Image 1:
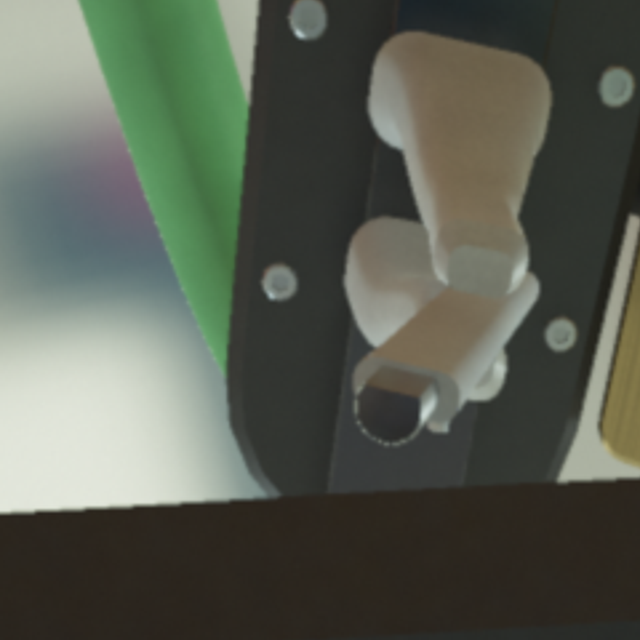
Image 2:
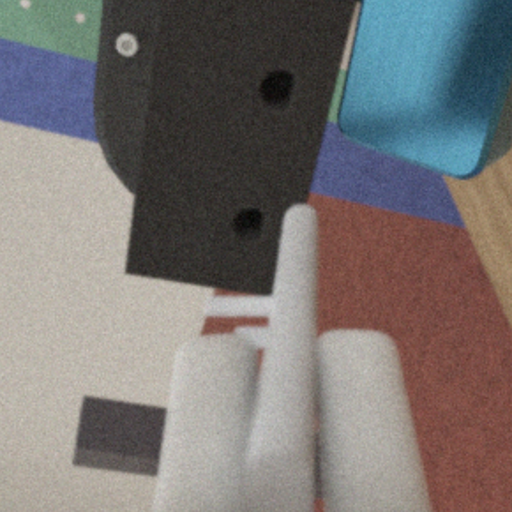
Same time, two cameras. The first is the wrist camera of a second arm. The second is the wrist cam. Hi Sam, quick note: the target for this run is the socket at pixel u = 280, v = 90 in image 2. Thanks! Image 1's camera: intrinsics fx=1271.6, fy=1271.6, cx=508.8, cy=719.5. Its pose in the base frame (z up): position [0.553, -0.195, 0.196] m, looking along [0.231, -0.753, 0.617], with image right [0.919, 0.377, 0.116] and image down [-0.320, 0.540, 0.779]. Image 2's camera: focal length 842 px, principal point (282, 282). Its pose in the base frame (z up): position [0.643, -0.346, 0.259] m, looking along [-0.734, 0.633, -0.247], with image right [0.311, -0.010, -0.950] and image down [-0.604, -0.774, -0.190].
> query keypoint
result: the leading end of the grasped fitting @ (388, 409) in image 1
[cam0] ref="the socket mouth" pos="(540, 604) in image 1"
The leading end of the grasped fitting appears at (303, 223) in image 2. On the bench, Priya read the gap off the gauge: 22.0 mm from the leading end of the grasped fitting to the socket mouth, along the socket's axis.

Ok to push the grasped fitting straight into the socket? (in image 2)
Not yet. Swing the grasped fitting's tail end 3° to the right and 13° away from the viewer, pivoting on its leading end. Roll it 13° clockwise, as seen from its tail end. Move the grasped fitting 1.7 mm to the left and 9.2 mm toward the viewer. Then guide it straight in.
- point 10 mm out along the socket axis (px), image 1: (526, 530)
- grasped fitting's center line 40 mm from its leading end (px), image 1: (476, 312)
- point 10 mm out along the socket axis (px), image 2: (282, 117)
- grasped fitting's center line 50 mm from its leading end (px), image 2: (285, 434)
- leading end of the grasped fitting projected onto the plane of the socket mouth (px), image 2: (297, 150)
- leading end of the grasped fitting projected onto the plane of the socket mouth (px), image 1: (385, 546)
